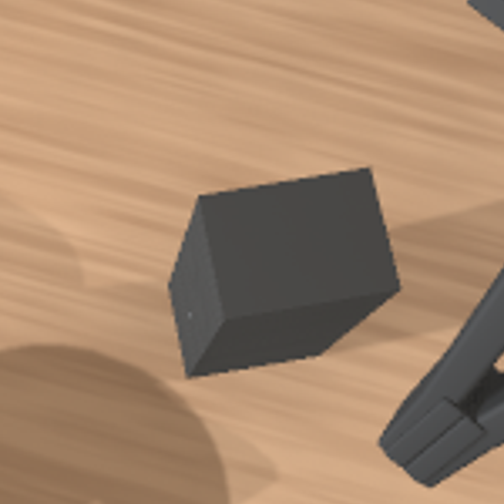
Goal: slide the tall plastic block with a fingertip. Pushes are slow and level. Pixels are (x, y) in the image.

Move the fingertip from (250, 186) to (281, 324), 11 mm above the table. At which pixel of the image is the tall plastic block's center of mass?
(266, 286)

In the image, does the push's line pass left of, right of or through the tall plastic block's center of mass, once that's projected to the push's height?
Right of it

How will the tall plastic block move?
It slides, and turns clockwise by about 55° (seen from above).
